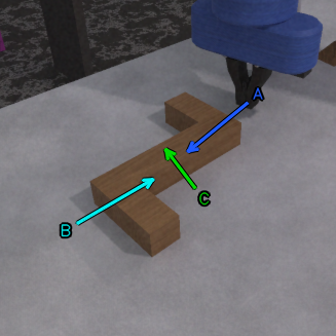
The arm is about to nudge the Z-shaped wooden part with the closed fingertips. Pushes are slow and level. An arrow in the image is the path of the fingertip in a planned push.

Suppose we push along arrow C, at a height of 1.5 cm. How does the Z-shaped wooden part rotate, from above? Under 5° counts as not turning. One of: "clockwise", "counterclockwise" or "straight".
straight
